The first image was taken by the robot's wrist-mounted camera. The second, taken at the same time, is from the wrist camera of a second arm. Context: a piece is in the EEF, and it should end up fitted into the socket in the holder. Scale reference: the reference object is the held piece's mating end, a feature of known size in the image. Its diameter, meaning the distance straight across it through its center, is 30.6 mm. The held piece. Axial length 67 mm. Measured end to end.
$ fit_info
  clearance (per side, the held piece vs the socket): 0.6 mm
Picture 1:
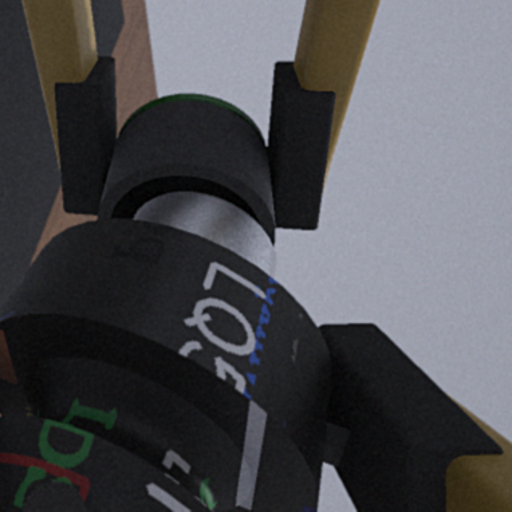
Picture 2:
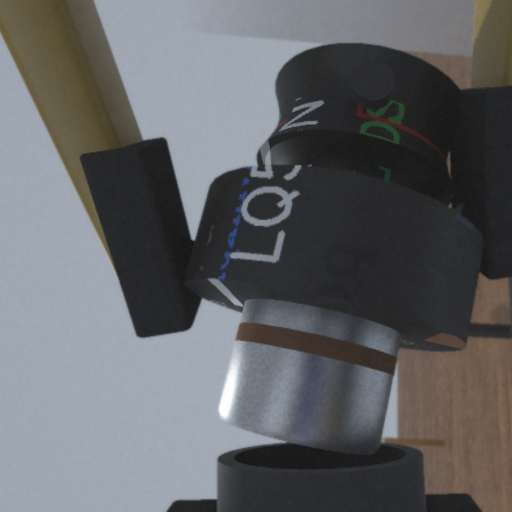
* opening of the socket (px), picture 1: (183, 233)
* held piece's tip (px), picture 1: (203, 247)
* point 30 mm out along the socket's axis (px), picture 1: (173, 363)
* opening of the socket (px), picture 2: (320, 453)
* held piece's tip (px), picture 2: (297, 434)
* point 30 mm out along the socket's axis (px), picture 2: (316, 294)
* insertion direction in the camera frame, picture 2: [0.02, 0.99, -0.15]
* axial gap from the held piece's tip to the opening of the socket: 4 mm
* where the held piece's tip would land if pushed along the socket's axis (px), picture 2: (297, 454)
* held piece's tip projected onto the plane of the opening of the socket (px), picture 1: (203, 234)
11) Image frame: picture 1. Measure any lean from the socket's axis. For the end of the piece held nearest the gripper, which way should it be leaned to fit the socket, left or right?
right
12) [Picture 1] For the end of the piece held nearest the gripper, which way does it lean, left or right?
left
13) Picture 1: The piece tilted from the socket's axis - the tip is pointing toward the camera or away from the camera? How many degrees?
toward, 1 degree
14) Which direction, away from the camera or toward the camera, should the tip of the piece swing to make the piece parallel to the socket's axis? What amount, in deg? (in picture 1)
away, 1 degree
